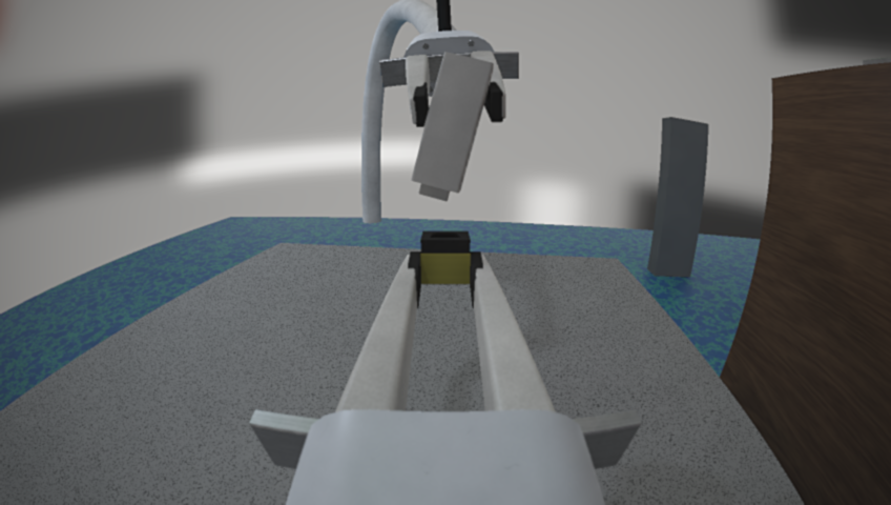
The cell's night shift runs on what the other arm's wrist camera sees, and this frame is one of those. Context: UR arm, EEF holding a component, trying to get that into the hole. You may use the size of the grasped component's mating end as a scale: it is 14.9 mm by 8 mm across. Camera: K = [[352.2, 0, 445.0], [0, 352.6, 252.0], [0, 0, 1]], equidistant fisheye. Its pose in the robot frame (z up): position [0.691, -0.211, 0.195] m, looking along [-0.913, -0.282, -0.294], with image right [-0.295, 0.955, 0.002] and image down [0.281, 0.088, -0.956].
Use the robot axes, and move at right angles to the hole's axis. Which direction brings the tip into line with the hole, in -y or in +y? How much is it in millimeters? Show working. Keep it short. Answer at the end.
Move right ≈ 5.9 mm, along [-0.31, 0.95, 0.00]
Move away from the camera ≈ 0.0 mm, along [-0.95, -0.31, 0.01]
y: 5.9 × 0.95 + 0.0 × -0.31 = 5.6 mm
=> +y, 5.6 mm

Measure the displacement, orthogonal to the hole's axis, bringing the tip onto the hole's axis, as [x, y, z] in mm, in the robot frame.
[-1.8, 5.6, 0.0]

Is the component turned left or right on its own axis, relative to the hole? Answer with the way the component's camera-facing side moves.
left

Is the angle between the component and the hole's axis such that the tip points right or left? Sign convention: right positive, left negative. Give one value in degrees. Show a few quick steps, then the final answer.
Tip at [433, 196]
50 mm back along its center line: [459, 100]
If it were straight, that would be at [433, 97]
The difference has a component of 25.7 px right
At about 2.05 px/mm, that's 25.7 / 2.05 = 12.5 mm
Its back end leans asin(12.5 / 50) = 14° that way, so its tip points left
=> -14

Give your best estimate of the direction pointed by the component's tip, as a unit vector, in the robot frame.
[0.07, -0.24, -0.97]

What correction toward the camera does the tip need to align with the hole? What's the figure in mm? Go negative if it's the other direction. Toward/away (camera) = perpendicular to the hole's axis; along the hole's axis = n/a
0.0

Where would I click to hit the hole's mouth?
[445, 235]

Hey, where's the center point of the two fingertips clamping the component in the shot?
[459, 108]

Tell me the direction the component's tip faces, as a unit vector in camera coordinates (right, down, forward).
[-0.25, 0.92, 0.29]

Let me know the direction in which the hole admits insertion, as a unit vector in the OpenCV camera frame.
[0.00, 0.95, 0.30]

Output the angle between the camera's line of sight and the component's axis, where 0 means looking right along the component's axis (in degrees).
81°

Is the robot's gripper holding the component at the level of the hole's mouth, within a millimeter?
no

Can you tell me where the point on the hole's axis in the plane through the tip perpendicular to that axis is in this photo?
[445, 196]

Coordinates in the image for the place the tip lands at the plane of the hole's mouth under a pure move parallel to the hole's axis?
[434, 235]
